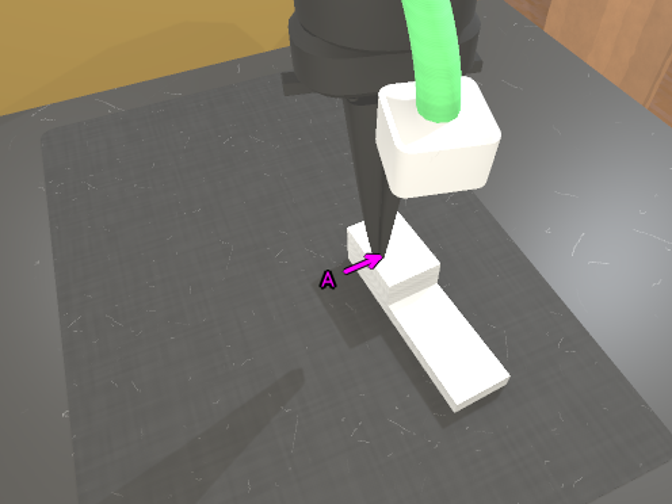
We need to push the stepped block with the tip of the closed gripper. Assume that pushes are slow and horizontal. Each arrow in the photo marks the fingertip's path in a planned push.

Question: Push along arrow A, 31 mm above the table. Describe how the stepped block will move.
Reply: It slides, and turns clockwise by about 10° (seen from above).
